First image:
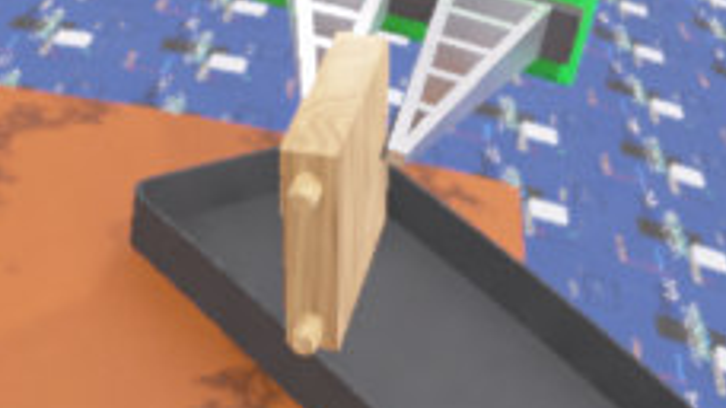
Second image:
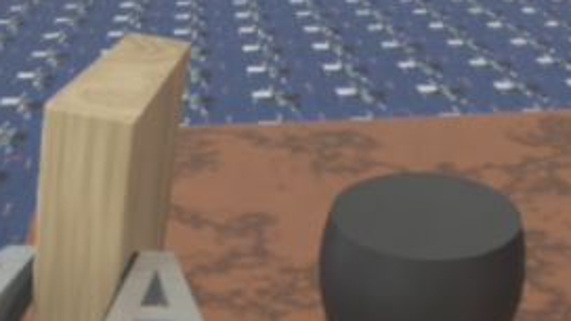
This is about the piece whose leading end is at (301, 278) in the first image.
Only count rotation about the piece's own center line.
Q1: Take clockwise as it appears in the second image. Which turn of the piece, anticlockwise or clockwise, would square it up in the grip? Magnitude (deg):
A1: 9.2° anticlockwise
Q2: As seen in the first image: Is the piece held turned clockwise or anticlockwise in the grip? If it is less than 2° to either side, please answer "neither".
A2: anticlockwise
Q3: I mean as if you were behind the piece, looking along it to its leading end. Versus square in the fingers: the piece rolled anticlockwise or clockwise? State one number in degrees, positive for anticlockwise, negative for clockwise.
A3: -9.2
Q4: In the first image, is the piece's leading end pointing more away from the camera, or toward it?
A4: toward
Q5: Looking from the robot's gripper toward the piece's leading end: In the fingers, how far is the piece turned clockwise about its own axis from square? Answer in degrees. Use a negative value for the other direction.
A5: +9.2
